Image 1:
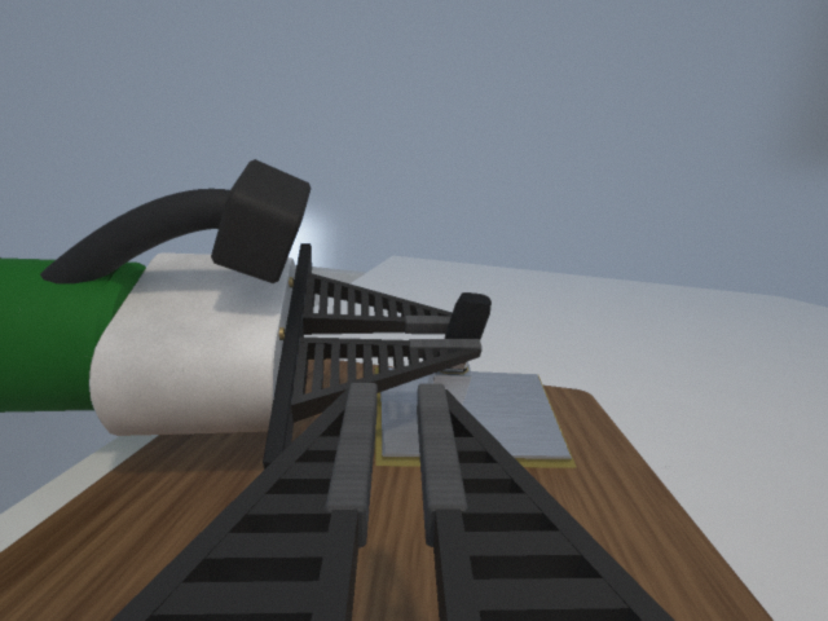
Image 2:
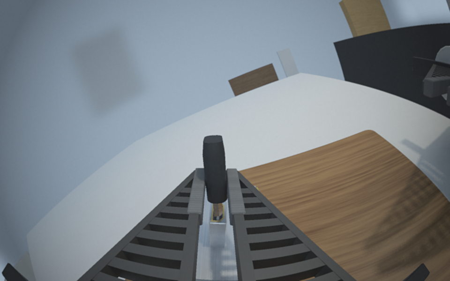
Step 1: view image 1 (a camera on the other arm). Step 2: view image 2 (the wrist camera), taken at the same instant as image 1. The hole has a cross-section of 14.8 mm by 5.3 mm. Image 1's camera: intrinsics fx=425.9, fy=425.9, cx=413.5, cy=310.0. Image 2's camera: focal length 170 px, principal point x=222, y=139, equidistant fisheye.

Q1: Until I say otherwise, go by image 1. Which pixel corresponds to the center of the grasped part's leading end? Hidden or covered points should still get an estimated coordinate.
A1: x=453, y=365

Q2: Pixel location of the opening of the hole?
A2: x=452, y=368

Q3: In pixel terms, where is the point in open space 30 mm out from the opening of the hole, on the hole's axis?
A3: x=465, y=322

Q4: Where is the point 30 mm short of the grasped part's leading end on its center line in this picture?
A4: x=470, y=315

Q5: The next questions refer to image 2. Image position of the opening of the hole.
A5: x=218, y=211

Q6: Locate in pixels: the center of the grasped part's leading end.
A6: x=218, y=208

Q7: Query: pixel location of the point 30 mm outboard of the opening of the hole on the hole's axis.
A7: x=219, y=164

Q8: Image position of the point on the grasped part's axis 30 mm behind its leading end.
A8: x=214, y=158

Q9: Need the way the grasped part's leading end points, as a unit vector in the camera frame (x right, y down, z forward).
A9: [0.05, 0.96, 0.26]

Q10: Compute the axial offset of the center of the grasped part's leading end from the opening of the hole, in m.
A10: 0.0022 m

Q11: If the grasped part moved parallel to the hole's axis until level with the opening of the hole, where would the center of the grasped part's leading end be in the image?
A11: x=218, y=211

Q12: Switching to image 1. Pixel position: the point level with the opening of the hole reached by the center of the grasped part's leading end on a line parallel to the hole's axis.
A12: x=452, y=368

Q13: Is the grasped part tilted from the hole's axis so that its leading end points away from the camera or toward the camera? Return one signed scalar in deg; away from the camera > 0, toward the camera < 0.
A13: -6

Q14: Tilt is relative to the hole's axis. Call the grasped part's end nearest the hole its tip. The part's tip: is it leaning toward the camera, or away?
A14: toward

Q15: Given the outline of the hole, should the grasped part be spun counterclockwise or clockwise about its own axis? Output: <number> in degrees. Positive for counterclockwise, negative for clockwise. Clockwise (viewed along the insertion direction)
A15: -2

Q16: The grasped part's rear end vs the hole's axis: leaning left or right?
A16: right

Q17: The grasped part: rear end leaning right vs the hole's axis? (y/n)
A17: yes
